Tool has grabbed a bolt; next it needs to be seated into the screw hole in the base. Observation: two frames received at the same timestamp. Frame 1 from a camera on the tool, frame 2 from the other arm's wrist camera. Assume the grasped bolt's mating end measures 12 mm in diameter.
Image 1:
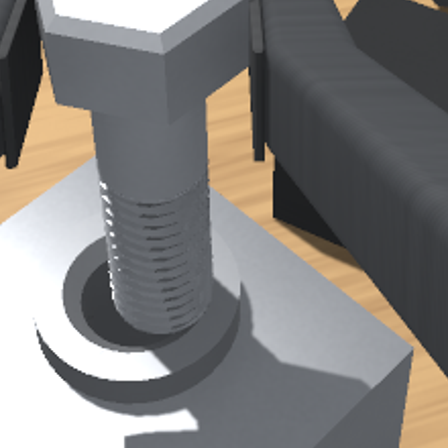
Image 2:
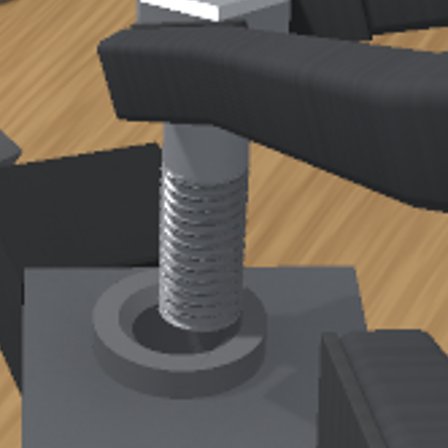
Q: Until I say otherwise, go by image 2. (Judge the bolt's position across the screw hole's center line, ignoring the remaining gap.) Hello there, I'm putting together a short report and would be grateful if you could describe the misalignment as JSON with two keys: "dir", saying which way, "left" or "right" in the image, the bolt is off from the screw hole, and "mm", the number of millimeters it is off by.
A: {"dir": "right", "mm": 2.7}
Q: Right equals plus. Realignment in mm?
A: -2.7 mm
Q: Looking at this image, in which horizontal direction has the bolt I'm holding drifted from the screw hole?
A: To the right.
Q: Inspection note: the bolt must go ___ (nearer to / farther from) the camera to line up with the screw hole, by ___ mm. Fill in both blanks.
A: Nearer to, 1.9 mm
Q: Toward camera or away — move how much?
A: 1.9 mm toward the camera.
